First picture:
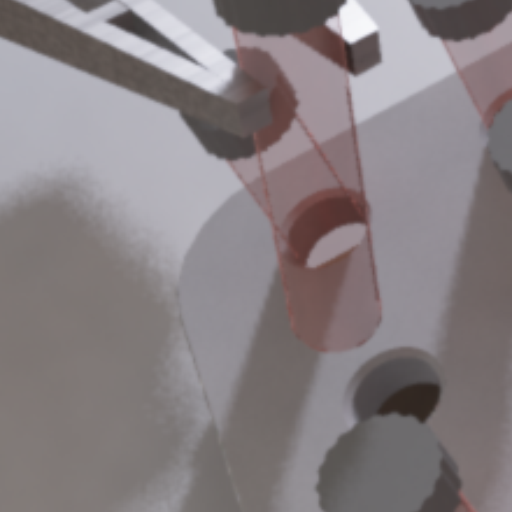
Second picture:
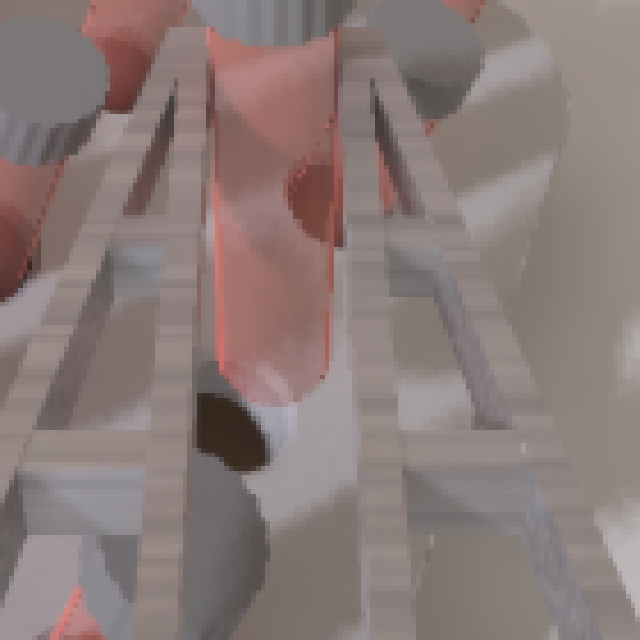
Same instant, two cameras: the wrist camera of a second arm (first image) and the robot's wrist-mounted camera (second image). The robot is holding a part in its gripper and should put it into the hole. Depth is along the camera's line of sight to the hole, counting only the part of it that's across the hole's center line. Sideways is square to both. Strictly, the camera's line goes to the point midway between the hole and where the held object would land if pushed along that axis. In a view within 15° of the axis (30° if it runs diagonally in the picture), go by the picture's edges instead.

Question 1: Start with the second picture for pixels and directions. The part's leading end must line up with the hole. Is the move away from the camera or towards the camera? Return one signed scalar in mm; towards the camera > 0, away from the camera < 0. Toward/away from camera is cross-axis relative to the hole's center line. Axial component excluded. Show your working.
The second picture: leading end at (274, 359), hole at (234, 410)
The first picture: leading end at (337, 323), hole at (393, 393)
Let g be the gap along the axis, d the offset away from the second picture's camera, and s the offset to the right in the second picture
s ≈ 1.0 mm
In the second picture it looks 5.4 mm out along the axis: 0.57 g + 0.82 d = 5.4
In the first picture it looks 10.2 mm out along the axis: 0.63 g - 0.75 d + 0.18 s = 10.2
Solving: g = 13.0 mm, d = -2.4 mm
=> -2.4

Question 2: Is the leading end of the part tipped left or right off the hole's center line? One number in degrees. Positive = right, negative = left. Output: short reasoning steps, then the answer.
Leading end at (274, 359)
30 mm back along its center line: (274, 119)
If it were straight, that would be at (390, 151)
The difference has a component of 117.4 px left
At about 12.54 px/mm, that's 117.4 / 12.54 = 9.4 mm
Its back end leans asin(9.4 / 30) = 18° that way, so its leading end points right
=> +18
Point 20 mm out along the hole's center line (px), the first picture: (324, 299)
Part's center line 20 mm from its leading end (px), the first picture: (314, 188)
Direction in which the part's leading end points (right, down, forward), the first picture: [0.02, 0.69, 0.72]
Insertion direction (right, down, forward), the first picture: [0.30, 0.53, 0.79]
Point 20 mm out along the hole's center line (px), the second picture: (300, 289)
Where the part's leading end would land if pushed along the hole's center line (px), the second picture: (231, 435)
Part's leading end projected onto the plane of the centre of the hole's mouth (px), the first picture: (381, 382)
